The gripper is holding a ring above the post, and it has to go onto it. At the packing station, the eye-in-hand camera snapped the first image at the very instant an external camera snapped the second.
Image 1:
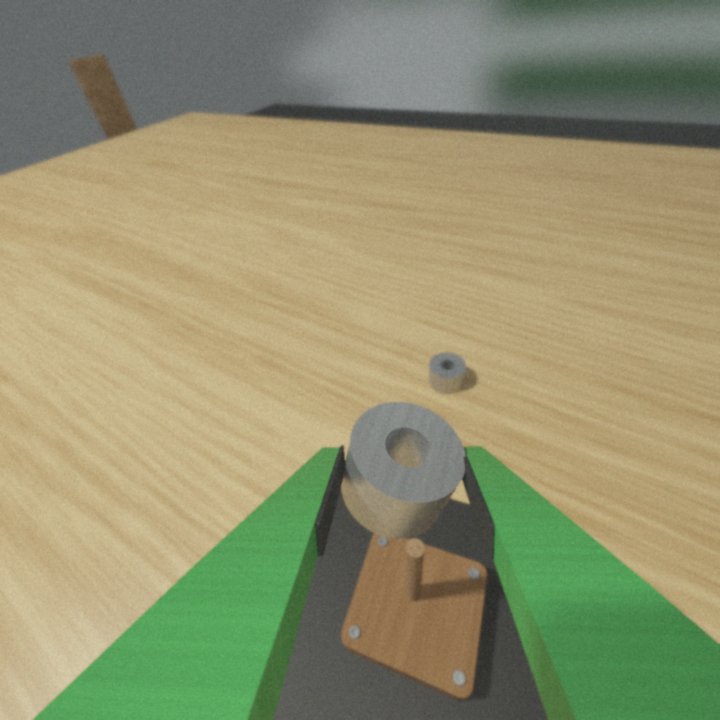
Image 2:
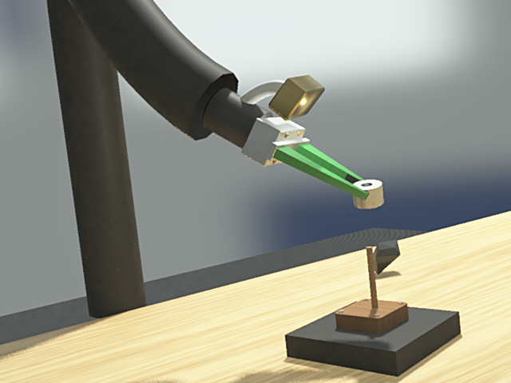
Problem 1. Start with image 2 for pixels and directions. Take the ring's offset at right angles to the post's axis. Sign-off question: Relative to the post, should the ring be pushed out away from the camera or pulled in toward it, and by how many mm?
In toward the camera, 5.6 mm
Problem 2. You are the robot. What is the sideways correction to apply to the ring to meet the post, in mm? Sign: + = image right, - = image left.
-3.5 mm
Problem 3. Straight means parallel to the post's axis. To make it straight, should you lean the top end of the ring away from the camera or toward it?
away
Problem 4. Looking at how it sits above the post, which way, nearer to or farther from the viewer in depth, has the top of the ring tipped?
Toward the viewer
